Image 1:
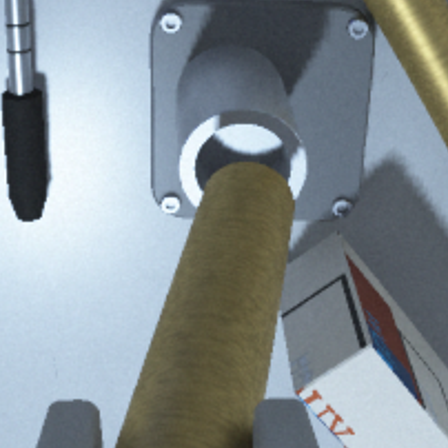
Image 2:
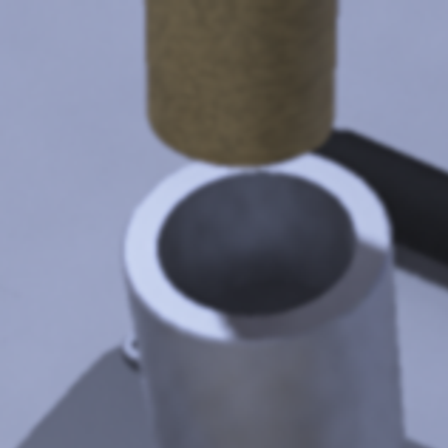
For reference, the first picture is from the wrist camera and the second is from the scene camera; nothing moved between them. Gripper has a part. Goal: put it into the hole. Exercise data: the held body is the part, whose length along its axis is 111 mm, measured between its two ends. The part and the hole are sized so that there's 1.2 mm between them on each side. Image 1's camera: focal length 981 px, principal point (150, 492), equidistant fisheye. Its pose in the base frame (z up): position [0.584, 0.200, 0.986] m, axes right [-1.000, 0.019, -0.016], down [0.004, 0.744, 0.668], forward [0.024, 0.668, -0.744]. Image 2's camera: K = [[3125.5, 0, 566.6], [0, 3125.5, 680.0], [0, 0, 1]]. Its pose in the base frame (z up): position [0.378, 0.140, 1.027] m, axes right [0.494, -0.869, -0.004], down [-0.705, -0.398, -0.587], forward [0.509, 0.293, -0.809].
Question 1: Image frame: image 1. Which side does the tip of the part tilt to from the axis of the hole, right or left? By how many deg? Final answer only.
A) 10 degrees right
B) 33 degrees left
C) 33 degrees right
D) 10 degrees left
A
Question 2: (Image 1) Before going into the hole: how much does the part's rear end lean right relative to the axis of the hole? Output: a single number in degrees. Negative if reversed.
-10
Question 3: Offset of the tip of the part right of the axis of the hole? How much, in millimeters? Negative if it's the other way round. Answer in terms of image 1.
-0.1
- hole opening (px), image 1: (243, 168)
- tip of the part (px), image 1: (248, 204)
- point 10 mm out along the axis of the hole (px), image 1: (246, 186)
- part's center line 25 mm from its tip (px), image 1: (234, 260)
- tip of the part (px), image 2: (241, 112)
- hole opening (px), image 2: (256, 242)
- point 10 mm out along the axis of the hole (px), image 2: (248, 176)
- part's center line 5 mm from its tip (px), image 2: (241, 72)
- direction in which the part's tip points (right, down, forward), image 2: [-0.08, 0.70, 0.71]
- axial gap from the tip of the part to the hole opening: 19.1 mm
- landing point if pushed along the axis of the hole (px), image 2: (256, 241)
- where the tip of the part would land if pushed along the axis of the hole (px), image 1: (242, 168)
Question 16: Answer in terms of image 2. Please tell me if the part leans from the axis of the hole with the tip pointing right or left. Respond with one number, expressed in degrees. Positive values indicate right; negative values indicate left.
-6
